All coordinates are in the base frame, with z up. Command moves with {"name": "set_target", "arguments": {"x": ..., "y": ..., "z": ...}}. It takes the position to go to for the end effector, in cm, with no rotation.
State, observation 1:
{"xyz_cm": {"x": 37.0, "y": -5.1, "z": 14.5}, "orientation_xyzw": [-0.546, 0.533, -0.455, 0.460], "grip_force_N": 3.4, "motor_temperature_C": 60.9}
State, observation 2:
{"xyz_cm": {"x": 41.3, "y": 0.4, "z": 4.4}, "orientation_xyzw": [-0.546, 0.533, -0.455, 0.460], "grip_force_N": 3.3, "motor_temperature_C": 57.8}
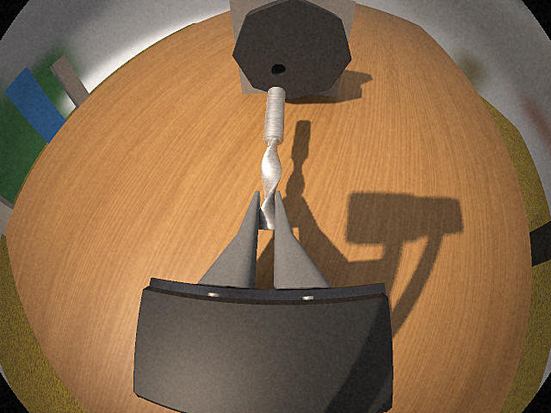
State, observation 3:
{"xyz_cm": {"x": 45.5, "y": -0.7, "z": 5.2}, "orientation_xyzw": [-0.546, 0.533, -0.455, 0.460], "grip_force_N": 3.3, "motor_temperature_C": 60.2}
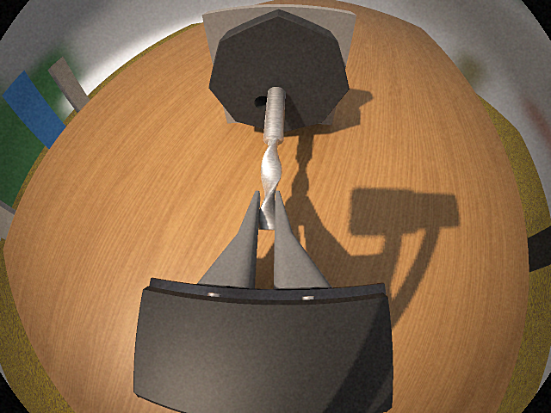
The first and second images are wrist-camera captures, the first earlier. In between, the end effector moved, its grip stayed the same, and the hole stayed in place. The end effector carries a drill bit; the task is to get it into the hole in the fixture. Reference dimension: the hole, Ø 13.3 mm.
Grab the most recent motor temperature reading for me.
60.2 C
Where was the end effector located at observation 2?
{"x": 41.3, "y": 0.4, "z": 4.4}
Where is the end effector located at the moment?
{"x": 45.5, "y": -0.7, "z": 5.2}
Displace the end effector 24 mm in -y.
{"name": "set_target", "arguments": {"x": 45.5, "y": -3.1, "z": 5.2}}
